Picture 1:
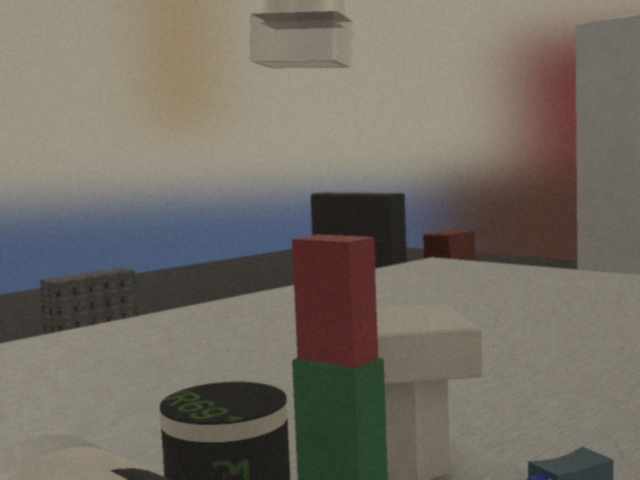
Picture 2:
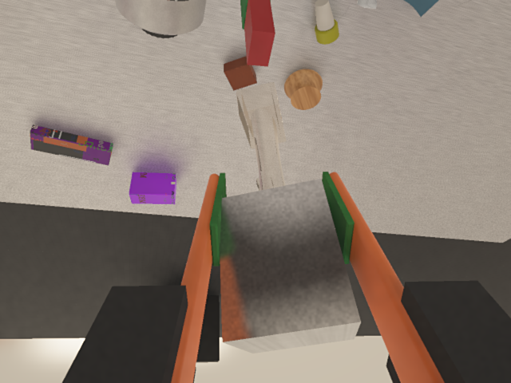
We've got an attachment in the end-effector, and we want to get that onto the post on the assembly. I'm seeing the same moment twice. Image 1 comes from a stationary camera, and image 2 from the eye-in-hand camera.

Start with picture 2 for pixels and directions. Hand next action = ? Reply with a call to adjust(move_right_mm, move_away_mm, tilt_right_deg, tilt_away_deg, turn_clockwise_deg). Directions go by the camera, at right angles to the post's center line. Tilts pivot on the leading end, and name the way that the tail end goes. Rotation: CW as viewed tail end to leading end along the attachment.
adjust(2.9, 5.8, -2, -3, 21)
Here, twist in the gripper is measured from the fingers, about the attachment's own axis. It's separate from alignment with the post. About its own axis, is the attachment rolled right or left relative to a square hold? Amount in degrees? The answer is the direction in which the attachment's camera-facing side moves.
12 degrees left
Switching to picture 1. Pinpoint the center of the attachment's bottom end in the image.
[301, 64]
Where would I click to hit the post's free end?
[332, 238]
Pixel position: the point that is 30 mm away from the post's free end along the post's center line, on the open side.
[328, 128]
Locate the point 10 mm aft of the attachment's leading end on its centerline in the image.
[302, 26]
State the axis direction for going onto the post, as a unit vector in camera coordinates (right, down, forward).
[0.04, 0.99, 0.10]
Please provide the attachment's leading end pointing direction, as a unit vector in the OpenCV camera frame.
[-0.03, 1.00, 0.09]
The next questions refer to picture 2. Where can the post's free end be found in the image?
[260, 49]
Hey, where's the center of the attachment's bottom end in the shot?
[260, 106]
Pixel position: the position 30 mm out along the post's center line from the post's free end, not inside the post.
[265, 88]
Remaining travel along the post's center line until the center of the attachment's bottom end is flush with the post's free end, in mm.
47.1 mm
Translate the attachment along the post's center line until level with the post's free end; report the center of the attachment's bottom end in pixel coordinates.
[253, 40]
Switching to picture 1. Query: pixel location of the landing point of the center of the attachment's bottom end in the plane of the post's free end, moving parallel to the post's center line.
[308, 239]
